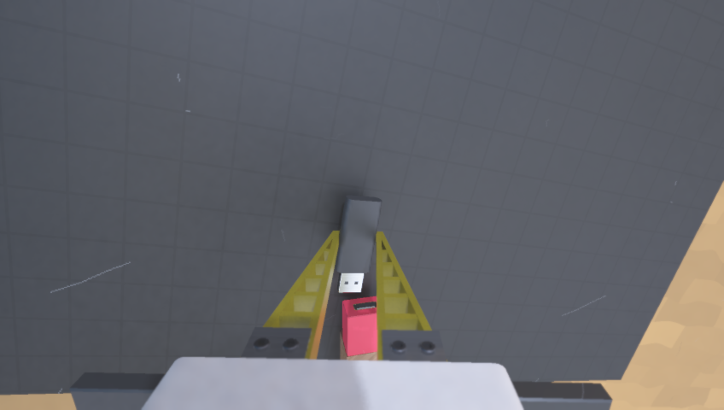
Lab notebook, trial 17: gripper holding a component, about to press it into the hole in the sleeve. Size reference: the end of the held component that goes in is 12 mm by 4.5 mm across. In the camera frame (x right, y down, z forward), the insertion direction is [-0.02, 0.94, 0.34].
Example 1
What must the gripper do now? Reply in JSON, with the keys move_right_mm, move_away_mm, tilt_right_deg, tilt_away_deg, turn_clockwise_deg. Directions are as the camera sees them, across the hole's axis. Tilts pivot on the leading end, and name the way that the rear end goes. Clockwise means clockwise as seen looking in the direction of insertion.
{"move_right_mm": 8.9, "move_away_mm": 0.4, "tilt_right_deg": -9, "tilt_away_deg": -3, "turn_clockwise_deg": 2}
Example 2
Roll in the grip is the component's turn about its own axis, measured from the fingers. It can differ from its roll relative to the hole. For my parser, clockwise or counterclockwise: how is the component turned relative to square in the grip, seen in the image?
counterclockwise
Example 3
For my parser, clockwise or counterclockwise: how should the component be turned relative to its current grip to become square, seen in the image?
clockwise
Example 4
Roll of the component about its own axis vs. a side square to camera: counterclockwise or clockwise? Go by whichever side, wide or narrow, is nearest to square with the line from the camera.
Counterclockwise
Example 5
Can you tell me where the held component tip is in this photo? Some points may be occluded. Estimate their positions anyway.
(348, 290)
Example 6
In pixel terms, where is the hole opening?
(365, 305)
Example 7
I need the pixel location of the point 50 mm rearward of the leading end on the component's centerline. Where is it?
(363, 199)
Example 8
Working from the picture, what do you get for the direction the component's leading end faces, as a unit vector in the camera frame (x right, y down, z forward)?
[-0.16, 0.94, 0.28]
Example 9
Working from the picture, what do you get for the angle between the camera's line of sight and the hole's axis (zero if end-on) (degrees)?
55°
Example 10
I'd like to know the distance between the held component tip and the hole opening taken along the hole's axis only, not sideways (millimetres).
10 mm
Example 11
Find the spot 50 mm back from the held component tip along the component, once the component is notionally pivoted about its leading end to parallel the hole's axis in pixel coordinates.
(348, 200)
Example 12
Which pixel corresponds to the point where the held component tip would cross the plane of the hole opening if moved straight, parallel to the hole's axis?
(348, 306)
